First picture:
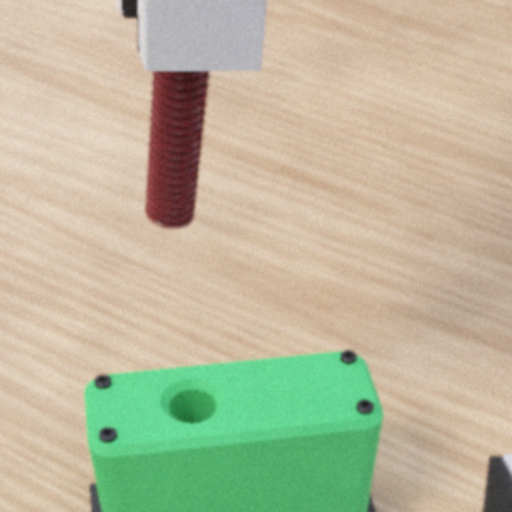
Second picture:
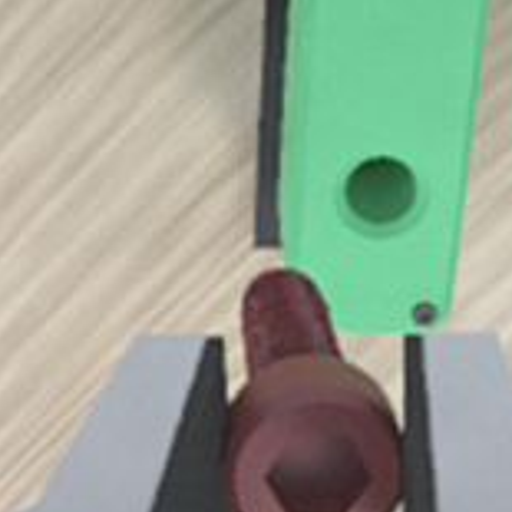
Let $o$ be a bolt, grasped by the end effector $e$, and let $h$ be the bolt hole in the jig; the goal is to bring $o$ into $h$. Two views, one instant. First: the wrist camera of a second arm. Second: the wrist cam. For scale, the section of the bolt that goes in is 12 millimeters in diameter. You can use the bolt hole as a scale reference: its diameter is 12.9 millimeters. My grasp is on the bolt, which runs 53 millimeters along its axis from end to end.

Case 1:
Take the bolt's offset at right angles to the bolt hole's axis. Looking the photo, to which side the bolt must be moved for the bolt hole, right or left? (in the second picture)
Right
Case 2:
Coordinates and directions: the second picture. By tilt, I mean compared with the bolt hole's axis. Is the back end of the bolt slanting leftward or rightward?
It slants rightward.
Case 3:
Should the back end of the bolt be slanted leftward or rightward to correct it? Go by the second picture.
It should be slanted leftward.
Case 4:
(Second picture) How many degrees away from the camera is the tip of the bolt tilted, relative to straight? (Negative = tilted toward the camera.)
8°
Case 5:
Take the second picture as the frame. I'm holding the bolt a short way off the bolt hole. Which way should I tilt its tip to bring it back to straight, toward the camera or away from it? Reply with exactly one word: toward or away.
toward
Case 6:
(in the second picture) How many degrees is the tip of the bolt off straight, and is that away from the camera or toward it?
8°, away from the camera
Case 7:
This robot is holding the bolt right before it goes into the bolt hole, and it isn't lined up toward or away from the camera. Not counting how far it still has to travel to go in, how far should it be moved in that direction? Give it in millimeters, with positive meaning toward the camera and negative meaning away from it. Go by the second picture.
-3.2 mm
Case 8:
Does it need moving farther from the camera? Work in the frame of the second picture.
Yes.
